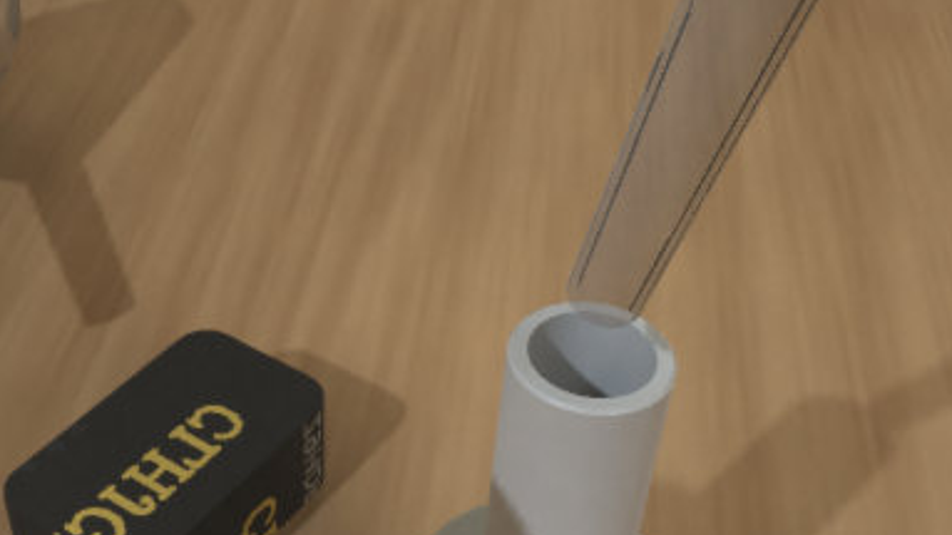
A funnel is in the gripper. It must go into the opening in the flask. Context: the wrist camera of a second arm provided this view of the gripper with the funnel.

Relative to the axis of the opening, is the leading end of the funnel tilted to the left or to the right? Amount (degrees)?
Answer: 9 deg left
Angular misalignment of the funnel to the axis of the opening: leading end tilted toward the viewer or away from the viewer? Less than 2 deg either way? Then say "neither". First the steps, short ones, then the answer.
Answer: If it were straight, the funnel would be seen about 52° from end-on
It's seen about 38° from end-on
Its top leans 52 - 38 = 14° toward the viewer, so its leading end points away from the viewer
Answer: Away
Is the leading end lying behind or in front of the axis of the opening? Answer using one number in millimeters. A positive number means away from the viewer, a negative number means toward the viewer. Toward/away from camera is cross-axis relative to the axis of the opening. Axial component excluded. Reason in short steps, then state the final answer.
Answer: Leading end at x=605, y=294, opening at x=592, y=353
Gap along the axis ≈ 12.5 mm
Pushed straight in, it lands at x=586, y=396
Its miss has a component of 43.1 px toward the viewer
Scale that way ≈ 6.89 px/mm
Offset = 43.1 / 6.89 = 6.3 mm
Answer: -6.3
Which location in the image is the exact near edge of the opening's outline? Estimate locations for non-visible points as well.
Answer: x=584, y=396
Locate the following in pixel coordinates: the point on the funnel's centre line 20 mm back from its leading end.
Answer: x=674, y=149
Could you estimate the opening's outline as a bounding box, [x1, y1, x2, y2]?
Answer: [527, 311, 657, 398]
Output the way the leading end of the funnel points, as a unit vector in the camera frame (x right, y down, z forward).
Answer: [-0.11, 0.54, 0.84]
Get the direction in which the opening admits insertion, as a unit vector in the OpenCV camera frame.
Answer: [-0.02, 0.76, 0.65]
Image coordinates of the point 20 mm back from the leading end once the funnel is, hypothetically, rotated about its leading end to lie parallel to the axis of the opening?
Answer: x=640, y=100
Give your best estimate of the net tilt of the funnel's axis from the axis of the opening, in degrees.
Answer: 17
